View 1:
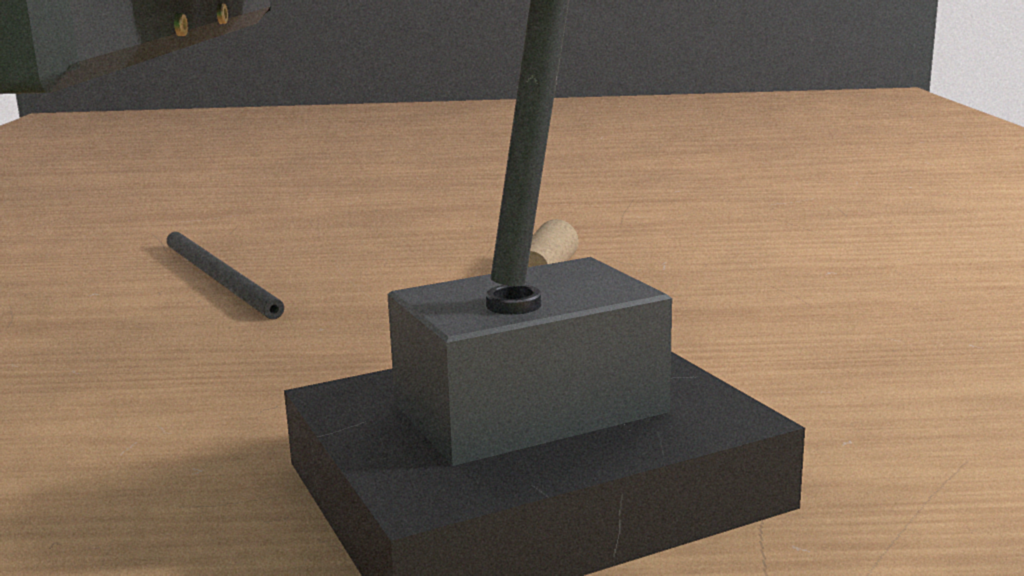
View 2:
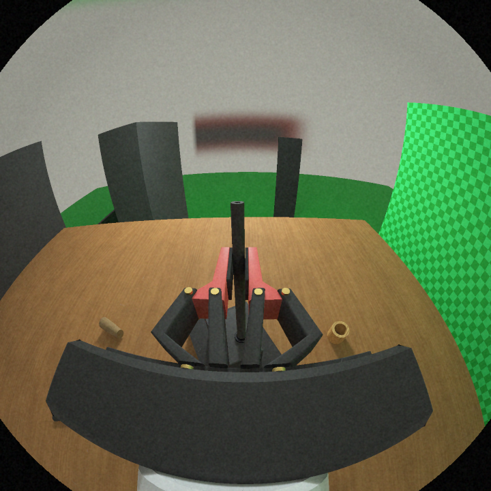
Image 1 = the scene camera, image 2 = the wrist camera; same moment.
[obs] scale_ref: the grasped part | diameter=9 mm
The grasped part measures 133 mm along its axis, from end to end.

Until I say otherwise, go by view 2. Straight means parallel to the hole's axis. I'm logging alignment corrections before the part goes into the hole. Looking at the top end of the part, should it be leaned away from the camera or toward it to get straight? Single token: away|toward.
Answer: toward
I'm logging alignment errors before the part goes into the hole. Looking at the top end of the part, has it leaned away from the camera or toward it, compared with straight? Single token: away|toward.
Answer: away
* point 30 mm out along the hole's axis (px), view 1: (510, 175)
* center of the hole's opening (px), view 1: (513, 291)
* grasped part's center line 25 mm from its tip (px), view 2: (240, 319)
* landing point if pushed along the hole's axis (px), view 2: (241, 336)
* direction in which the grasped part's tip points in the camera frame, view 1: [-0.14, 0.94, 0.30]
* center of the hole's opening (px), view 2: (241, 335)
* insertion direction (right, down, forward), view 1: [0.03, 0.95, 0.31]
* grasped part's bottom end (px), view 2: (241, 335)
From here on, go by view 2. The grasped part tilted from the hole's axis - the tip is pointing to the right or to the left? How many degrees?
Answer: 0°
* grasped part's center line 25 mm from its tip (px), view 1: (522, 184)
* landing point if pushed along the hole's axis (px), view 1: (508, 292)
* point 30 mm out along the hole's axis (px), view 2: (240, 321)
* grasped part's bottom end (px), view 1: (507, 280)
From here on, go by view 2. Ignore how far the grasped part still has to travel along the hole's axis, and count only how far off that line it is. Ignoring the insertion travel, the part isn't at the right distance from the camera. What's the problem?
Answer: It's too close to the camera.
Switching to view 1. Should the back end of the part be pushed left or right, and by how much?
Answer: Left, 10°
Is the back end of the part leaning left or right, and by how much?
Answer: Right, 10°
